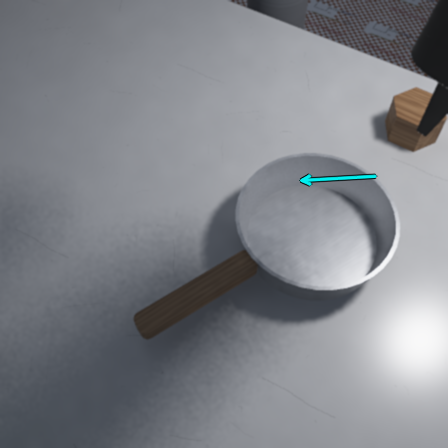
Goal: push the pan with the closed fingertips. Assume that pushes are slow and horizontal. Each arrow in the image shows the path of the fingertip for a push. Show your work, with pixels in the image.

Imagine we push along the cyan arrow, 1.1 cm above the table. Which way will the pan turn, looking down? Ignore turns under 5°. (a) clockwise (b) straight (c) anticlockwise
Center of mass: (306, 235)
Path: (375, 176) to (301, 180)
Looking along the push, its line passes 7.1 cm right of the center of mass.
Pushing on the right turns it counterclockwise.
Answer: c
